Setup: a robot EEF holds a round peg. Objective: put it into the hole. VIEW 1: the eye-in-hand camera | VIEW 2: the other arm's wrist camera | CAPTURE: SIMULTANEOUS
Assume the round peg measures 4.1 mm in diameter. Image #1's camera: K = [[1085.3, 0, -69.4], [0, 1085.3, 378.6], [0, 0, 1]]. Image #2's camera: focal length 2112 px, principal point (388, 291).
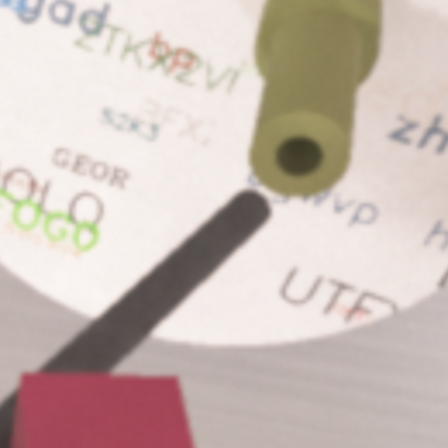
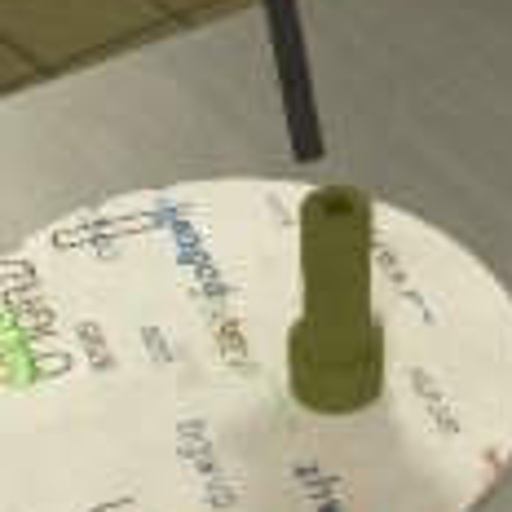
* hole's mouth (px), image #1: (298, 156)
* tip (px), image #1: (251, 208)
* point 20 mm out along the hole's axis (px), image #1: (280, 276)
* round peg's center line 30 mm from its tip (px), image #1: (77, 368)
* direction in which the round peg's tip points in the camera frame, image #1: [0.63, -0.52, 0.57]
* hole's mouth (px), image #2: (336, 206)
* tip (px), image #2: (309, 157)
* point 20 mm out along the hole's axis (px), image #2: (337, 83)
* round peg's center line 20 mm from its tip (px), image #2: (282, 11)
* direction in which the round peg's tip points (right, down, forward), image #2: [0.16, 0.91, 0.37]
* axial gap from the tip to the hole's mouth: 7.0 mm
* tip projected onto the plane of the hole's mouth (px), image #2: (309, 198)
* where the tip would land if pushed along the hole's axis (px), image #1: (259, 169)
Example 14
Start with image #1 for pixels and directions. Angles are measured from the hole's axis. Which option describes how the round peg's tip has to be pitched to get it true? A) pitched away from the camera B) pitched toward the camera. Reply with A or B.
B
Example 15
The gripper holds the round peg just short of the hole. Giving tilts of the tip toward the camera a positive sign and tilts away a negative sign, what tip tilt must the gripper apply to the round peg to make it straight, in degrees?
+3°
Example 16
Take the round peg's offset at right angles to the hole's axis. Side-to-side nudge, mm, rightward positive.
3.5 mm
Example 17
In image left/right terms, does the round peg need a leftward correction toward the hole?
No
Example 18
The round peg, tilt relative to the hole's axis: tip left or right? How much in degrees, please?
right, 21°
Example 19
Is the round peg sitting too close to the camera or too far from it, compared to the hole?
Too far
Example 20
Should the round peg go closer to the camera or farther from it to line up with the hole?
Closer
